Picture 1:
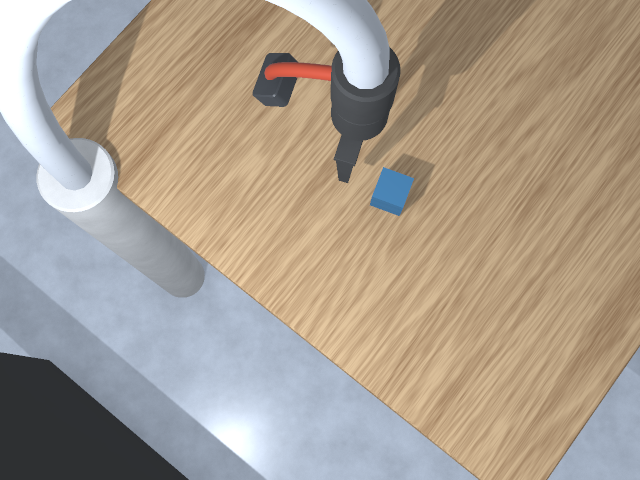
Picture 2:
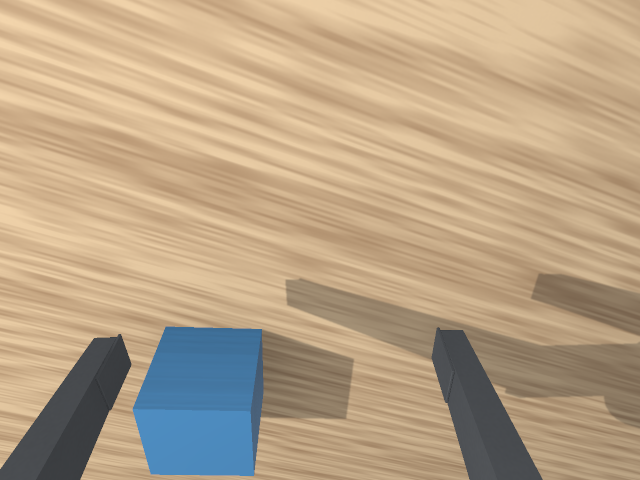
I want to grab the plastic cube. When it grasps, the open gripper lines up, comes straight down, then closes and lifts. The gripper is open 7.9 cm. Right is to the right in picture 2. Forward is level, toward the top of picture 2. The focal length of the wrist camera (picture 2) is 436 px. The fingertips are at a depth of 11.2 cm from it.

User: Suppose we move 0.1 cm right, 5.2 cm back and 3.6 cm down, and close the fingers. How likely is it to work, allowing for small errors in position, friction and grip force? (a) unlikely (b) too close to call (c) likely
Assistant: a
